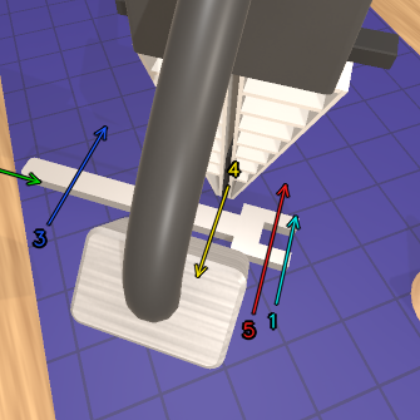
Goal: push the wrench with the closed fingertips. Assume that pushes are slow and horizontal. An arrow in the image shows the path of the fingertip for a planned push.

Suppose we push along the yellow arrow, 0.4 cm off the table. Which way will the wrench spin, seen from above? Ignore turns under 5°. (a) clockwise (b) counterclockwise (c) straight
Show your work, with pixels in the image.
The push goes from (228, 186) to (197, 276).
In the image, it goes mostly down.
The center of mass is at (164, 208).
The push's line passes right of the center of mass.
Pushing down, right of the center of mass, turns it clockwise.
Answer: a
